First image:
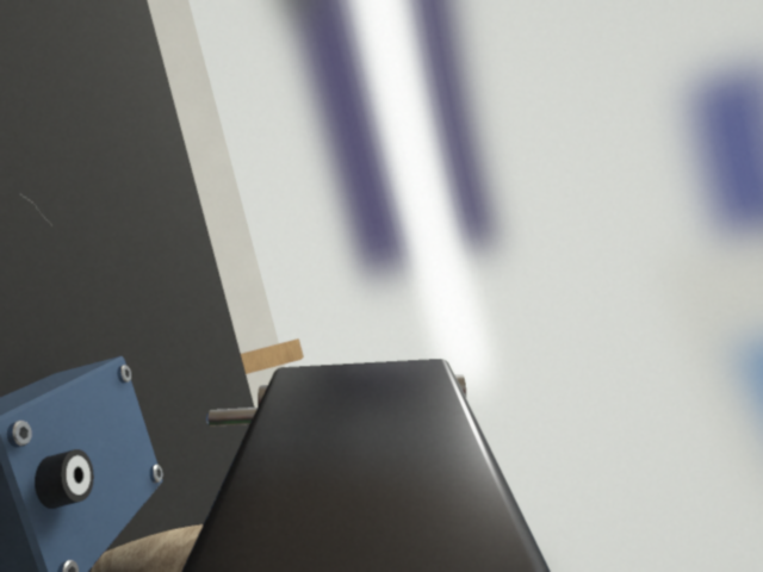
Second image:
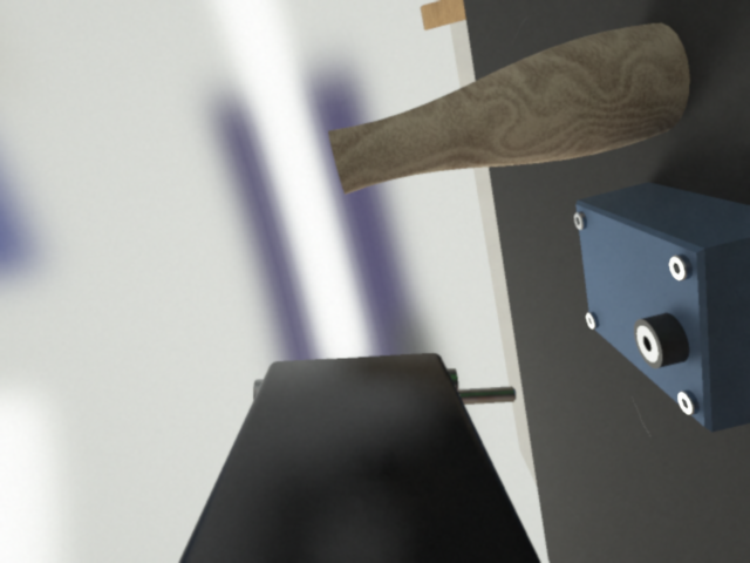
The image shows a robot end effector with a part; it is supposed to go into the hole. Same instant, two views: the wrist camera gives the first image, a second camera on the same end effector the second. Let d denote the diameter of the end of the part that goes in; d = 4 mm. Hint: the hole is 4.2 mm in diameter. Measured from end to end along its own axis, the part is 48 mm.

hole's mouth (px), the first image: (78, 475)
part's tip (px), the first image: (208, 418)
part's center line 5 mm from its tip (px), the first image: (228, 417)
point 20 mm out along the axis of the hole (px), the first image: (156, 454)
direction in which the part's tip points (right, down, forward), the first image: [-1.00, 0.05, -0.03]
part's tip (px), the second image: (514, 393)
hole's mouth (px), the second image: (647, 343)
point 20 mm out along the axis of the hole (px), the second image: (568, 362)
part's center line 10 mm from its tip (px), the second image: (476, 396)
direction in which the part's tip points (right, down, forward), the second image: [1.00, -0.05, 0.03]
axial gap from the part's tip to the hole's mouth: 35 mm
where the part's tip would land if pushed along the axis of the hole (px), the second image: (648, 361)
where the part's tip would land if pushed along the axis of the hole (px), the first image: (72, 454)

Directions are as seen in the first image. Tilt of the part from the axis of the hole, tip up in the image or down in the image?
up
